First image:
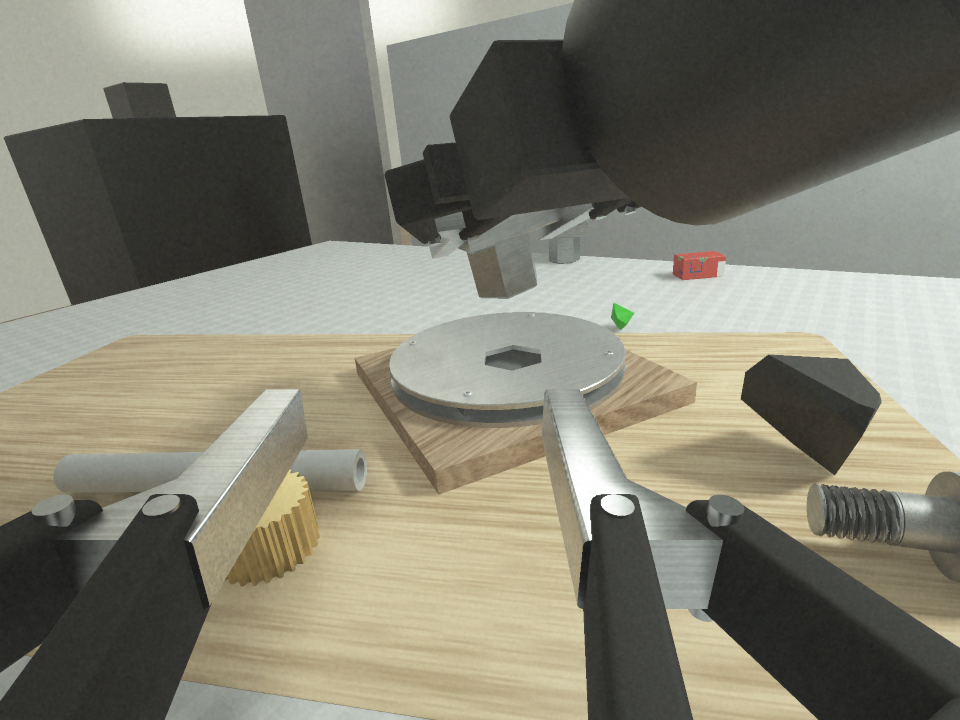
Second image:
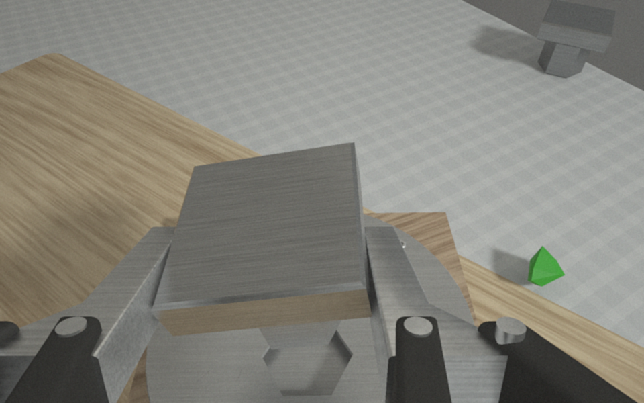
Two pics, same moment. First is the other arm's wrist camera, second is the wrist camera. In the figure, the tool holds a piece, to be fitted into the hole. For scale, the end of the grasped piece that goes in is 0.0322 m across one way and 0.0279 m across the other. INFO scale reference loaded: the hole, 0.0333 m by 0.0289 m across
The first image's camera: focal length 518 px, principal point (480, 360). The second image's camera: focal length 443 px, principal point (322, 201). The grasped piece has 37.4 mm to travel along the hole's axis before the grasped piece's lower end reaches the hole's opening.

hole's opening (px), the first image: (512, 357)
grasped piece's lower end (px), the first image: (508, 287)
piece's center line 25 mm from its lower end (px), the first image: (496, 237)
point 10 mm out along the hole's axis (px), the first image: (511, 338)
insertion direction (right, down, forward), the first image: [0.08, 0.92, 0.40]
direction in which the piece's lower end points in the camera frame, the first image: [0.25, 0.86, 0.46]
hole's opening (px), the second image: (307, 355)
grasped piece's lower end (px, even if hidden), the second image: (302, 304)
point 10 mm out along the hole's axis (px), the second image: (306, 342)
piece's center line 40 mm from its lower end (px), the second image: (264, 217)
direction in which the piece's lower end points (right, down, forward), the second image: [0.19, 0.68, 0.71]
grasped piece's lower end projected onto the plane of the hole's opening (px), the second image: (305, 359)
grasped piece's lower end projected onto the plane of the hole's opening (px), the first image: (512, 358)
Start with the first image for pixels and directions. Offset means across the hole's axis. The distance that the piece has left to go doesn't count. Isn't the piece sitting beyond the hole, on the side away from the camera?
No
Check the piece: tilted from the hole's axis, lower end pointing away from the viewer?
yes
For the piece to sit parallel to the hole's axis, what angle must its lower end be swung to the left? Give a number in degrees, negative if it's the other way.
10
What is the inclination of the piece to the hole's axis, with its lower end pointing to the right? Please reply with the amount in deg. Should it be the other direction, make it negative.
10
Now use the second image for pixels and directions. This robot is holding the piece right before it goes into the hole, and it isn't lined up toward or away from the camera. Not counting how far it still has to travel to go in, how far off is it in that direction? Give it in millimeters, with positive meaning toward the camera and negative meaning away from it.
+1.4 mm
